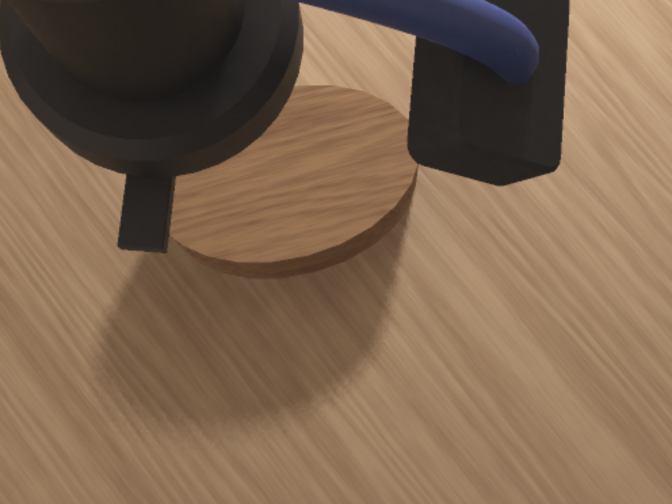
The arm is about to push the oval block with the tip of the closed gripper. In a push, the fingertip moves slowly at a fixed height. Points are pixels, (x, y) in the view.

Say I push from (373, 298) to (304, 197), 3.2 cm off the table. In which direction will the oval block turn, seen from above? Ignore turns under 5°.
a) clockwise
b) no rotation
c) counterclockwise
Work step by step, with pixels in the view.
In the view, it goes mostly up.
The center of mass is at (289, 184). Projected to the push's height, it's at (288, 179).
The push's line passes through the center of mass.
Pushing up, through the center of mass, slides it with almost no turn.
Answer: b
